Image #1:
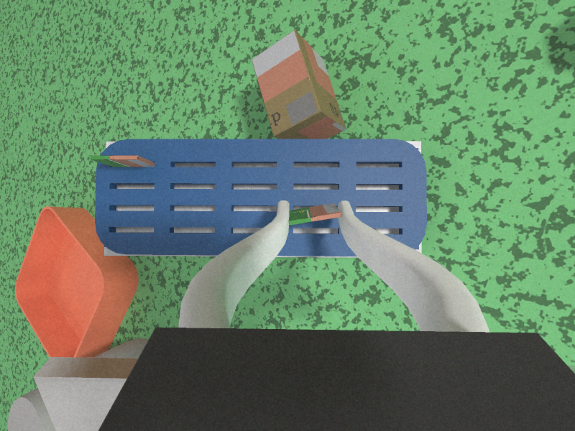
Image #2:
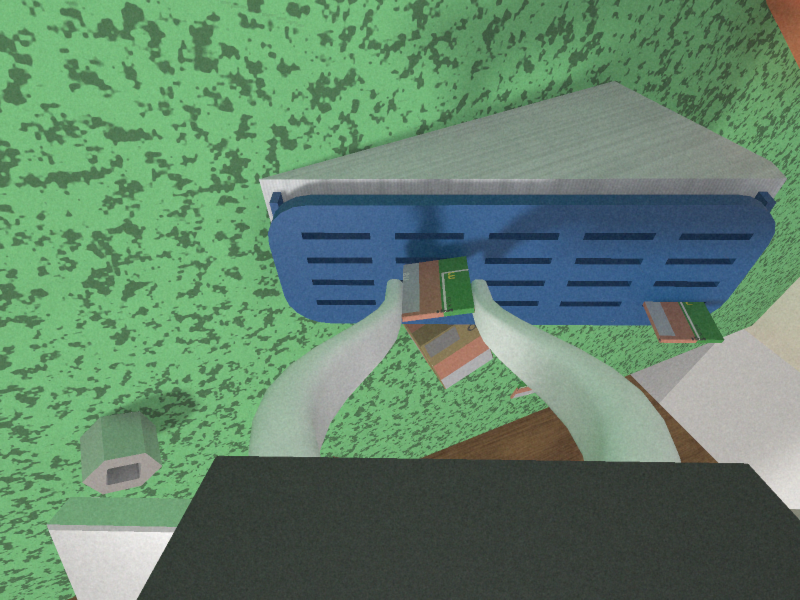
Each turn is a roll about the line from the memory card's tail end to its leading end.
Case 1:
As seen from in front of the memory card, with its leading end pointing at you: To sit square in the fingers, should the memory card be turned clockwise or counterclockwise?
Counterclockwise
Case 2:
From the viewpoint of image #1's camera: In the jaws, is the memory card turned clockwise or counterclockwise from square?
Counterclockwise
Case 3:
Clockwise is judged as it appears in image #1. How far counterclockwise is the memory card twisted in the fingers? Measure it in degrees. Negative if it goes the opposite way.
10
